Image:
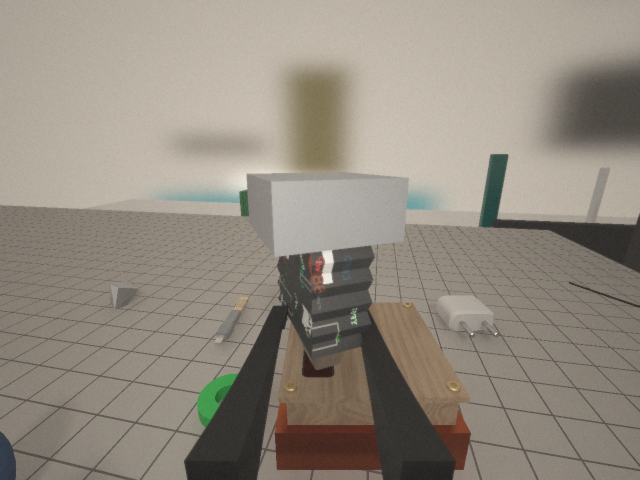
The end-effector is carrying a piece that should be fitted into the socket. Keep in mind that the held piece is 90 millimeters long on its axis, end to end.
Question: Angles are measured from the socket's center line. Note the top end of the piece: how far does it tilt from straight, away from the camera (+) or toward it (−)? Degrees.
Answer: 1.5°
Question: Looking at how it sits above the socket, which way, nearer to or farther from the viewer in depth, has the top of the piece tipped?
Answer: Away from the viewer
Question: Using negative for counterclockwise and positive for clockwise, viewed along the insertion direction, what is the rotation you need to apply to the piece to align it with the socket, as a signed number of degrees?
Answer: +21.5°
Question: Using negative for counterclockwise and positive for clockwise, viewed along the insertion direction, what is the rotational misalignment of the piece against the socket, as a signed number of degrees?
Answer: -21.5°
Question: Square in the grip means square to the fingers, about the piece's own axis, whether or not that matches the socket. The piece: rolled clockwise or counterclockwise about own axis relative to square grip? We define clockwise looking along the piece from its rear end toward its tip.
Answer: counterclockwise
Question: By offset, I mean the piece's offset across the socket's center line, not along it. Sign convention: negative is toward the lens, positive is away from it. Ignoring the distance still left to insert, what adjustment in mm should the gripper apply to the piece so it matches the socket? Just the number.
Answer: 4
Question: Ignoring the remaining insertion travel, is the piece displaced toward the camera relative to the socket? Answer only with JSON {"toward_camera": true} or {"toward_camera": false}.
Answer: {"toward_camera": true}
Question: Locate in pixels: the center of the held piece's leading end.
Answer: (317, 349)
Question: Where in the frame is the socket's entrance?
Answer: (318, 355)
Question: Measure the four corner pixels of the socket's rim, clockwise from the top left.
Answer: (306, 337), (330, 337), (332, 375), (303, 375)
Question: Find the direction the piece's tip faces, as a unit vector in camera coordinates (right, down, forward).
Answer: [0.00, 0.96, 0.27]
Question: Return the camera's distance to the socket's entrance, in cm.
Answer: 17.3 cm
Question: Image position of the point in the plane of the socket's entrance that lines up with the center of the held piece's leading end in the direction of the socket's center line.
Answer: (317, 360)
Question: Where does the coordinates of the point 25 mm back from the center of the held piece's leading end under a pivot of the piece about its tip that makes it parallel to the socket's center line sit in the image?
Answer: (317, 307)
